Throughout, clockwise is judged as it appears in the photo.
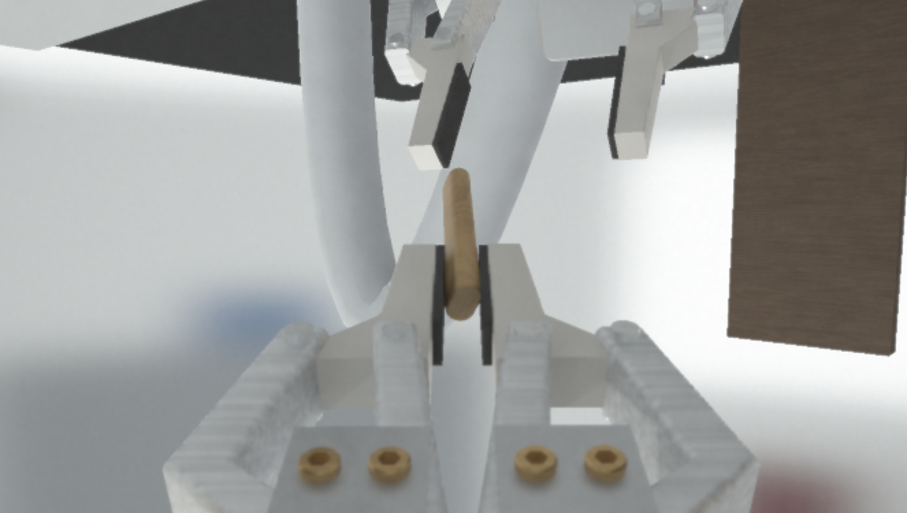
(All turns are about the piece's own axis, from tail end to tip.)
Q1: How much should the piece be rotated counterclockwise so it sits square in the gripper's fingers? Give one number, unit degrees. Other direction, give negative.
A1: 23.3

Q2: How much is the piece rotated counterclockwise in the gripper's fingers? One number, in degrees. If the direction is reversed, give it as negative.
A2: -23.3
